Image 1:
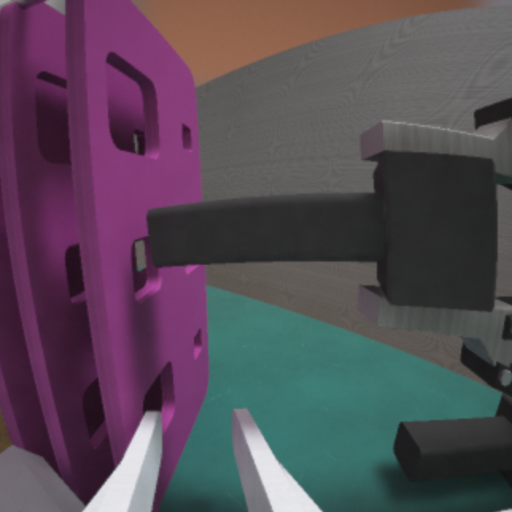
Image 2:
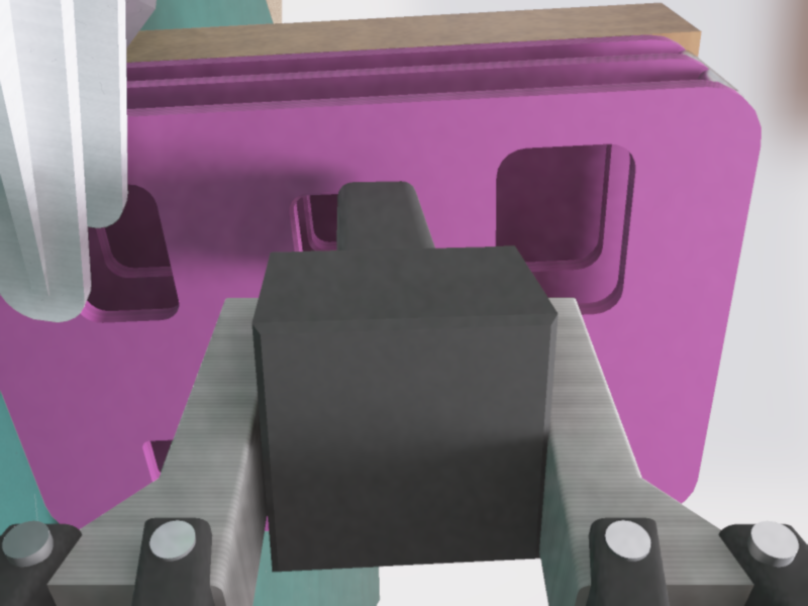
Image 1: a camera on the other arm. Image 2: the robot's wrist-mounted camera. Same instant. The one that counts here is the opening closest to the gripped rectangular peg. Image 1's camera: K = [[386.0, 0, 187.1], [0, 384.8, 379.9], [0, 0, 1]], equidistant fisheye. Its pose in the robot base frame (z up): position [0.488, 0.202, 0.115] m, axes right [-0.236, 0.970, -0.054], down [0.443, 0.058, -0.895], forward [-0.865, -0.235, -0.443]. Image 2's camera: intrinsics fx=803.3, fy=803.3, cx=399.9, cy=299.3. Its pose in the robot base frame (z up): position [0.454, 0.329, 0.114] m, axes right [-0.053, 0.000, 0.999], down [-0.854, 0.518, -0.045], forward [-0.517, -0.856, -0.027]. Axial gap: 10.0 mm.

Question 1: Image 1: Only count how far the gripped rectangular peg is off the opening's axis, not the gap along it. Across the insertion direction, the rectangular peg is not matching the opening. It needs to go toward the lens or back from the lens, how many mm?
Back from the lens, 8.5 mm.

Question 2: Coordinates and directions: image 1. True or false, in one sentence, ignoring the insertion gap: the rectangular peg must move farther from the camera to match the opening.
True, it must move farther from the camera.

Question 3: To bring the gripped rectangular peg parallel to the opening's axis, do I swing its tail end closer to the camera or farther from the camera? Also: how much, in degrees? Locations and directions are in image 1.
10° farther

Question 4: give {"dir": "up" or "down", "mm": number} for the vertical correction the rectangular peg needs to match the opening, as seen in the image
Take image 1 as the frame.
{"dir": "down", "mm": 9.6}

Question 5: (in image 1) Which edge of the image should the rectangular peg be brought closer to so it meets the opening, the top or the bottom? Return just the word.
bottom

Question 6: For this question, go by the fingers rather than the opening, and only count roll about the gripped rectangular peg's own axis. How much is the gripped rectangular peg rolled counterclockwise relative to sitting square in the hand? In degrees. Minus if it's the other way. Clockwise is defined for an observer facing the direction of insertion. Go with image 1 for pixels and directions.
0

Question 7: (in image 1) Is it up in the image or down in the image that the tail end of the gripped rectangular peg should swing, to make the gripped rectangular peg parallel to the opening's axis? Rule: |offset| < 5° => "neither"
neither

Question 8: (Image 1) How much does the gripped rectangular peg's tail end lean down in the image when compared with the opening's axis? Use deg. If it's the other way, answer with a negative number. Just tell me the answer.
-3

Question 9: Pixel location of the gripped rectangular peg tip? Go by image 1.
[168, 236]

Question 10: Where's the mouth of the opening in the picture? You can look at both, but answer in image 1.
[148, 266]

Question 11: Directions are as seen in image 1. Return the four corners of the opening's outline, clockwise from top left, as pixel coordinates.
[131, 244], [158, 235], [161, 284], [136, 303]

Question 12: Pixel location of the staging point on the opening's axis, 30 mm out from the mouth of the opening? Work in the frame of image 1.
[237, 265]

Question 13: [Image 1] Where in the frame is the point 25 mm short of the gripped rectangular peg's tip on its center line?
[248, 229]

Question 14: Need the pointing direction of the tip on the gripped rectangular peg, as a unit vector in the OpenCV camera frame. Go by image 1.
[-0.91, -0.06, 0.40]

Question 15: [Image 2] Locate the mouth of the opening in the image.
[336, 246]

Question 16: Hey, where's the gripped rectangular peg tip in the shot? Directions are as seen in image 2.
[377, 236]

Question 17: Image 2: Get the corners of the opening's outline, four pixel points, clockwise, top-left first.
[291, 197], [371, 193], [379, 292], [304, 295]

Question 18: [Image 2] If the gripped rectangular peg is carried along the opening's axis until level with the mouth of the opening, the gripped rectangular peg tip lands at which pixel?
[378, 217]

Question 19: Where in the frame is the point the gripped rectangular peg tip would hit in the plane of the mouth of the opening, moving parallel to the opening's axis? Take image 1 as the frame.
[137, 238]

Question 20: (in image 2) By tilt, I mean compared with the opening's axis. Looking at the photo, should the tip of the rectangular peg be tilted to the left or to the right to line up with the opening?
To the right.
